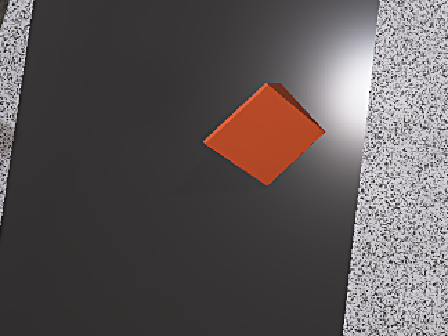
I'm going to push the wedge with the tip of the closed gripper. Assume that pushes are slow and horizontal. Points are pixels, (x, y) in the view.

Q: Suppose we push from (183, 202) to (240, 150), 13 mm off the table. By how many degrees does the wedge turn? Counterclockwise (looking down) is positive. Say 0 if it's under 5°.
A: 0
